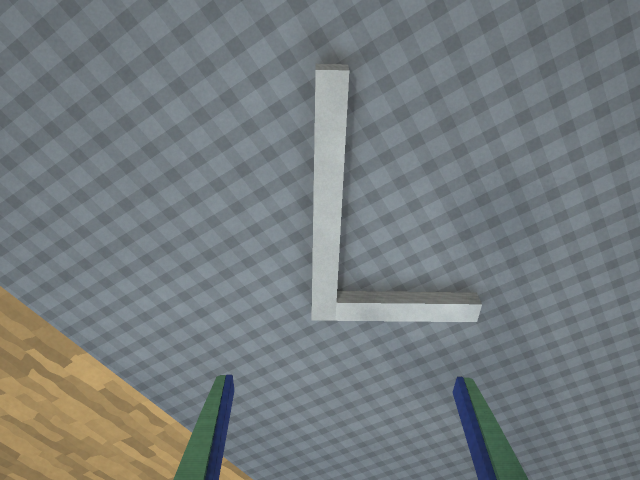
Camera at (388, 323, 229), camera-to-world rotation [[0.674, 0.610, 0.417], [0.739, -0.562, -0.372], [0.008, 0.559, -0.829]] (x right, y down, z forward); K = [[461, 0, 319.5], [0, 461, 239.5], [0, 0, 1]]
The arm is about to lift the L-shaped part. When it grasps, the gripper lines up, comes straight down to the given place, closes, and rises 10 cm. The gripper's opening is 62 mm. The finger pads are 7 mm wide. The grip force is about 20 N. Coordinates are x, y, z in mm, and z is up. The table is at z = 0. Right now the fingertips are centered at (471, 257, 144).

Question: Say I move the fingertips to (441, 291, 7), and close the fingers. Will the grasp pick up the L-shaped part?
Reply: Yes

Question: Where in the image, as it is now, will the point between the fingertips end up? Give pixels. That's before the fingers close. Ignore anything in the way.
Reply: (341, 84)

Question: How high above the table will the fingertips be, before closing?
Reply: 7 mm

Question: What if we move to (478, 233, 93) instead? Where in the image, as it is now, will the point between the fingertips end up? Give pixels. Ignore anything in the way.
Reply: (301, 313)

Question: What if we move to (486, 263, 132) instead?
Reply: (388, 367)

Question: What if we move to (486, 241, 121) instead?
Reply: (332, 371)
